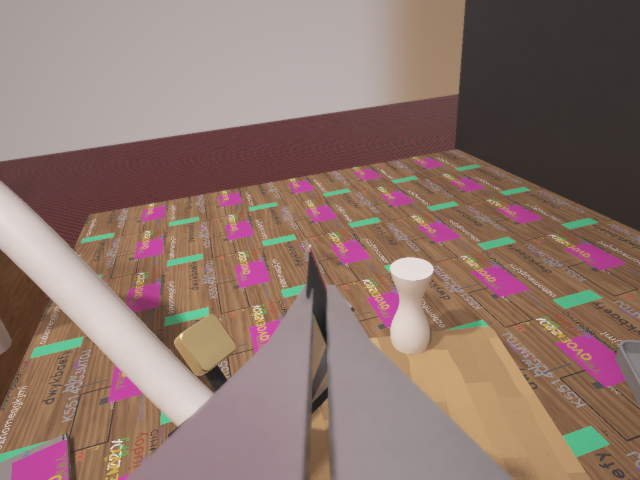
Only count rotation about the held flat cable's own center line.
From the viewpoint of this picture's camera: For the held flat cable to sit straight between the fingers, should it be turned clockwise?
yes
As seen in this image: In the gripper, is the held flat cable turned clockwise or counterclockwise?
counterclockwise
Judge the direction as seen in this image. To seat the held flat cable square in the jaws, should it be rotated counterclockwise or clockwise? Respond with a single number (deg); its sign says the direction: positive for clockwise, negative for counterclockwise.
20
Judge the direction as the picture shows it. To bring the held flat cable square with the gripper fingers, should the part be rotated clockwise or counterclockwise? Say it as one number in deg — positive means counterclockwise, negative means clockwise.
-20
